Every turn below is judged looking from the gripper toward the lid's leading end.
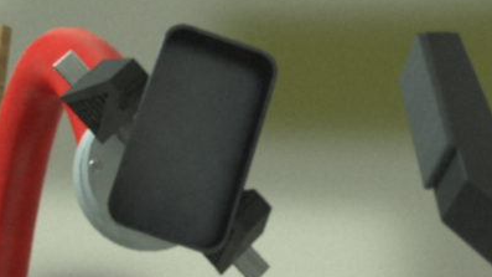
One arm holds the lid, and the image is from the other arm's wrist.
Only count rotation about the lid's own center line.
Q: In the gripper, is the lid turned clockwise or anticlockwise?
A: Clockwise
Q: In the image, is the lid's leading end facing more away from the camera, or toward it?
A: Toward
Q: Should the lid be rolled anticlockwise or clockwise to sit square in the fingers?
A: Anticlockwise
